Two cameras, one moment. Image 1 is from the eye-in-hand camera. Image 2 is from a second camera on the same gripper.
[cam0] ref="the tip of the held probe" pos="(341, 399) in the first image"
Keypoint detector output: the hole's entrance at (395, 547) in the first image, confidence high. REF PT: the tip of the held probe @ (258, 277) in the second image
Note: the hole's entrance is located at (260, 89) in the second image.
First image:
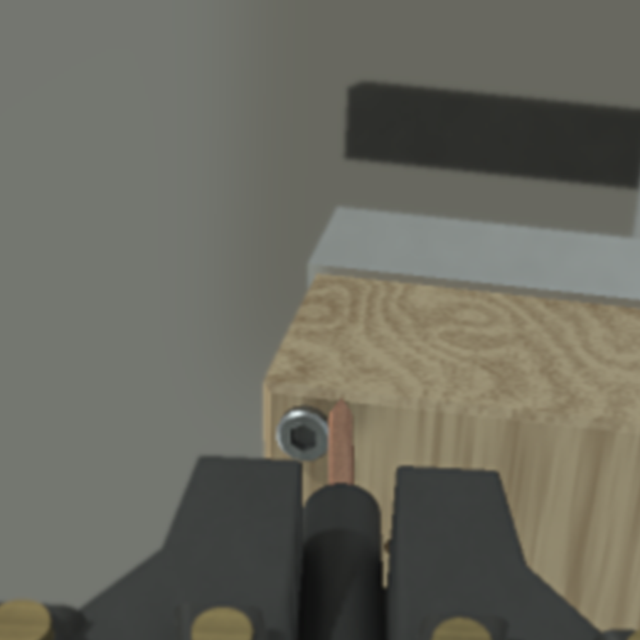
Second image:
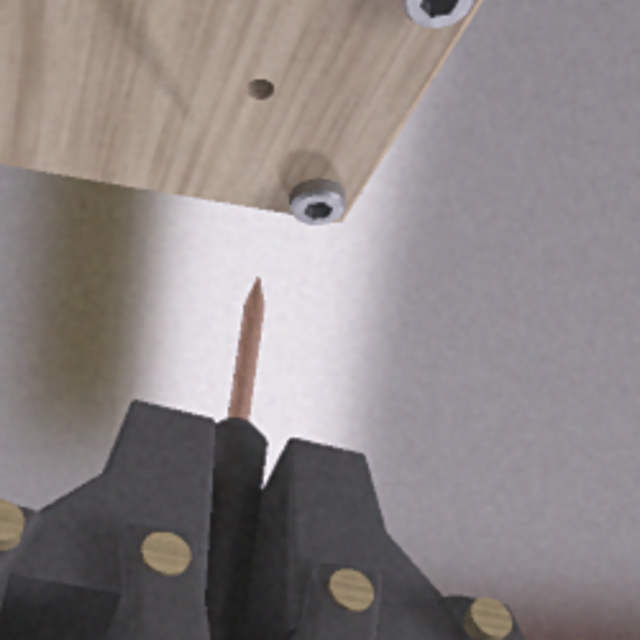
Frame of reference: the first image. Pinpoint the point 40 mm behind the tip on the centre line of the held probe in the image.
(342, 622)
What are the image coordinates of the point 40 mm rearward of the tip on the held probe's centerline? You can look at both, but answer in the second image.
(216, 570)
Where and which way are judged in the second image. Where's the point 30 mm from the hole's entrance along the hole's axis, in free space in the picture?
(266, 349)
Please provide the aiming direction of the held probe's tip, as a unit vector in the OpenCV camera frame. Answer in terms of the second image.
[0.11, -0.93, 0.35]
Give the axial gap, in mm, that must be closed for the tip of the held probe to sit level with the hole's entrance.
7 mm
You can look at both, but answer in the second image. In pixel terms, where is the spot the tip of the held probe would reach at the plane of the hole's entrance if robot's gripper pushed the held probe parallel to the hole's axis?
(257, 227)
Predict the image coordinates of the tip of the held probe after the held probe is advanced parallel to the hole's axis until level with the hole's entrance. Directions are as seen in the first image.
(350, 373)
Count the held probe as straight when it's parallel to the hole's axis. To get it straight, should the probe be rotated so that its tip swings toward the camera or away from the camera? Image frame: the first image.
Away from the camera
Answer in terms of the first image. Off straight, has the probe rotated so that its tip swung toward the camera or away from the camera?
Toward the camera
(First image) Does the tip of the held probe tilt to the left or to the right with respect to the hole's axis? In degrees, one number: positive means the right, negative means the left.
-9.9
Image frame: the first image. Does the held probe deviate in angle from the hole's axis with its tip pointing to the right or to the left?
left
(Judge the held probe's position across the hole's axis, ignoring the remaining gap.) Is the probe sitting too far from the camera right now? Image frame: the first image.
No
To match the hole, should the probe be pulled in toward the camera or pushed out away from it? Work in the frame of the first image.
Pushed out
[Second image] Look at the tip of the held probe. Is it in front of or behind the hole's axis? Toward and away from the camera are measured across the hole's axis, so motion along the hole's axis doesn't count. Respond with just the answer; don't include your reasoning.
behind
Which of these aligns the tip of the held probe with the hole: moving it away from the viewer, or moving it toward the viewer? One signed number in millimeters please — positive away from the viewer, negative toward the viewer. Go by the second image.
-24
